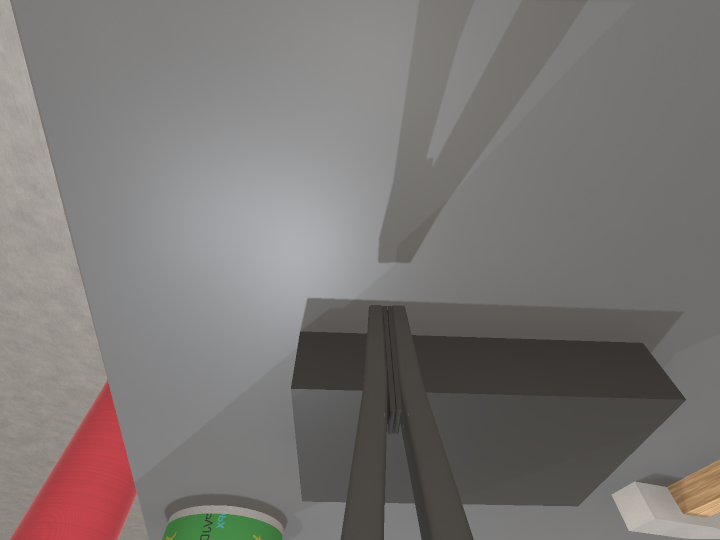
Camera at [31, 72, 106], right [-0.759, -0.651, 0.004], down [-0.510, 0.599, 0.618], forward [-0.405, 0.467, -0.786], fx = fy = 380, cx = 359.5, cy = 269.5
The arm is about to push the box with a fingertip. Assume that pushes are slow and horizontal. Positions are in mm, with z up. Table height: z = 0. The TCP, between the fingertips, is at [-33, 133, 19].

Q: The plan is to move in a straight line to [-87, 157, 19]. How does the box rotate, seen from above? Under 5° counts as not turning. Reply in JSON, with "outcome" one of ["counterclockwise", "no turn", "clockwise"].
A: {"outcome": "no turn"}

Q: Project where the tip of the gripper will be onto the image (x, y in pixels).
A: [441, 408]

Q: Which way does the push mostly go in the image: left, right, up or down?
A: down
